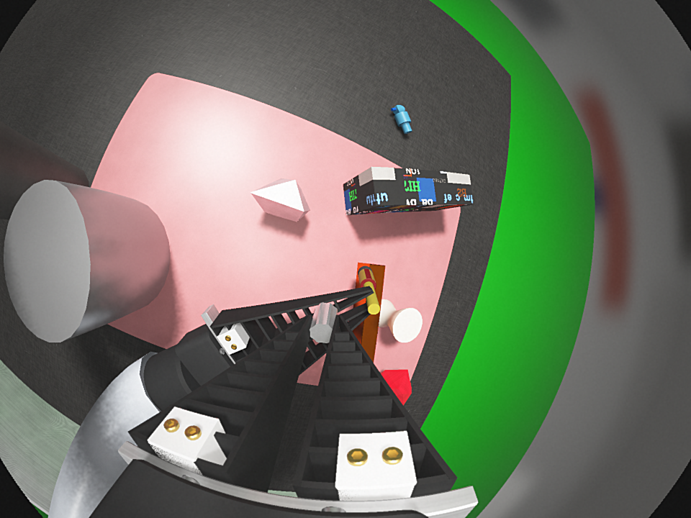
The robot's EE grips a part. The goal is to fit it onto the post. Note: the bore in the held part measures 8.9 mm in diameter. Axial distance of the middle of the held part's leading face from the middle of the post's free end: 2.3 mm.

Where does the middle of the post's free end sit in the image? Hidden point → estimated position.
[374, 309]
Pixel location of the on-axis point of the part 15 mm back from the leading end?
[323, 325]
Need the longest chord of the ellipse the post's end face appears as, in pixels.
12 px
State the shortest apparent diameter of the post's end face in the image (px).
11 px
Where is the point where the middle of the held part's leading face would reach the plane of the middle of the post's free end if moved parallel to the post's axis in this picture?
[326, 310]
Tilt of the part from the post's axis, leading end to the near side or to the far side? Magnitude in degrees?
near side, 7.9 degrees
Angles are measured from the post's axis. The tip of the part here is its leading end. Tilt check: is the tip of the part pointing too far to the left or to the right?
right
